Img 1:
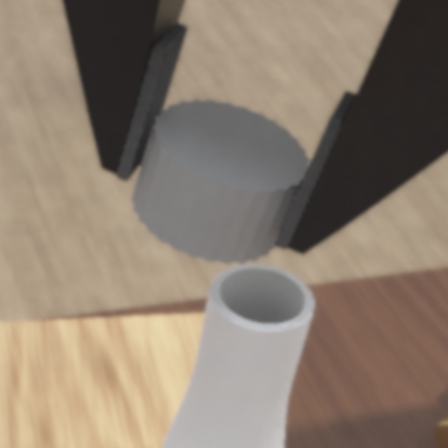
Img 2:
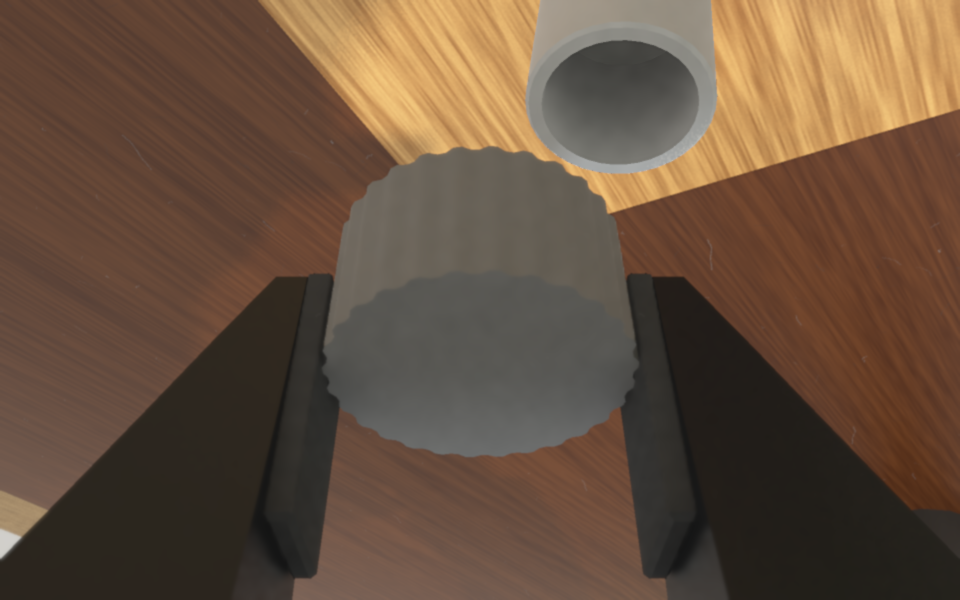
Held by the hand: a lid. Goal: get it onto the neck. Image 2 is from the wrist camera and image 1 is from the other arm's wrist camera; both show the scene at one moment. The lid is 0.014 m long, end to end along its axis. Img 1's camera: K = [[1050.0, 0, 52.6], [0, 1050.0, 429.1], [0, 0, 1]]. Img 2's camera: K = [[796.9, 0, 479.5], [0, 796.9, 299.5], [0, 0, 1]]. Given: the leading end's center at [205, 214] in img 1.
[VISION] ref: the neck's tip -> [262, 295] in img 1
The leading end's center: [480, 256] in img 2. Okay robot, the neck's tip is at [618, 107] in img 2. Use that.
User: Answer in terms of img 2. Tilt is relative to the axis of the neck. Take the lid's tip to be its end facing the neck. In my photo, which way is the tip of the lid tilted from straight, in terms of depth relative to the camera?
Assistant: Away from the camera

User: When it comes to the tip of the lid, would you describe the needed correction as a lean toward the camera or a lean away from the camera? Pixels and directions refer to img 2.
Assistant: Toward

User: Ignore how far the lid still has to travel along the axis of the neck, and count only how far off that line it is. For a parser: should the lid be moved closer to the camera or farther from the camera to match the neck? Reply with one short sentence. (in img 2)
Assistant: It should be moved closer to the camera.

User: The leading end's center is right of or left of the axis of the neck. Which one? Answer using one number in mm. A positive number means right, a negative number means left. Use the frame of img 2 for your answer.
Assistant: -11.8

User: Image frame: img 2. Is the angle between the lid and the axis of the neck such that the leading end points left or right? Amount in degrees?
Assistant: Left, 8°

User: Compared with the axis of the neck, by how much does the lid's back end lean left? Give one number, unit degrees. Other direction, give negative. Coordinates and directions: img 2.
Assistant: -8
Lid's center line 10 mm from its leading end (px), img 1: [224, 165]
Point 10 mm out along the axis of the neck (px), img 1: [273, 251]
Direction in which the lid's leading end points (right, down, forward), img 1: [-0.20, 0.67, 0.71]
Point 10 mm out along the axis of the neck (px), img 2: [615, 176]
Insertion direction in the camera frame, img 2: [0.14, -0.79, 0.60]
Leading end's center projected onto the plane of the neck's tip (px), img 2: [501, 136]
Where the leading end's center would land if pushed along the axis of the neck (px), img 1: [191, 292]
